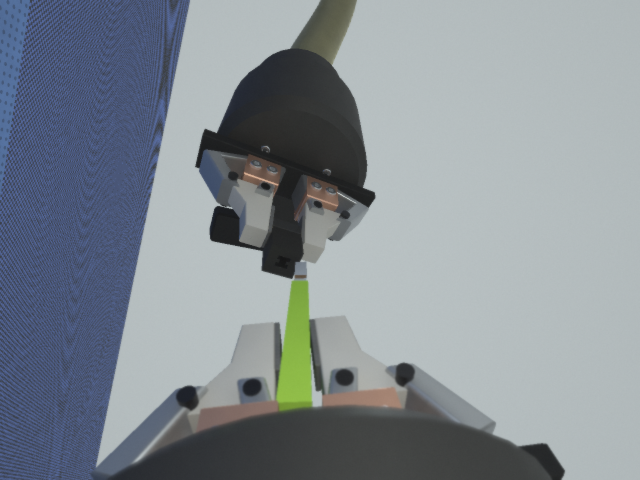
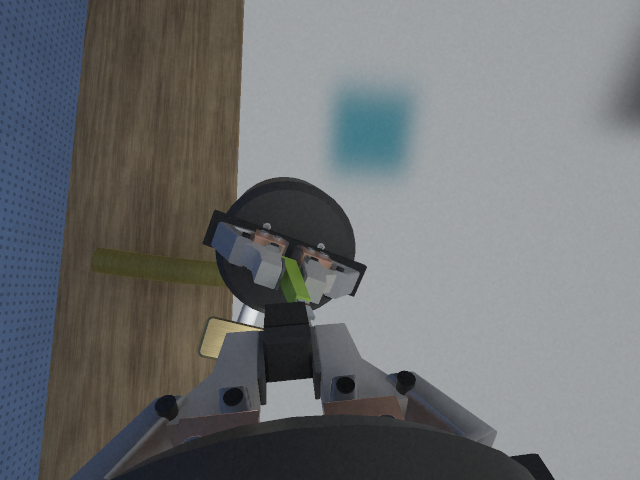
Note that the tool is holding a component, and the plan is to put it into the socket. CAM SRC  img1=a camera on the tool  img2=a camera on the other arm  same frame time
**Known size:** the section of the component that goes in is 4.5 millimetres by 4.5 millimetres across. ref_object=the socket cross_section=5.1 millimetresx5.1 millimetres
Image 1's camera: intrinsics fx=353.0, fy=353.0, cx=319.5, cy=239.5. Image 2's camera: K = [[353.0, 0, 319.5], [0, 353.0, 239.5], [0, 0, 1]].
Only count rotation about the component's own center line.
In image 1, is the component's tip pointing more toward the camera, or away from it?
Away
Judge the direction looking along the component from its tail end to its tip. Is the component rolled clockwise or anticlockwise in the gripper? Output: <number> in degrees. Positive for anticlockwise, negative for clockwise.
0
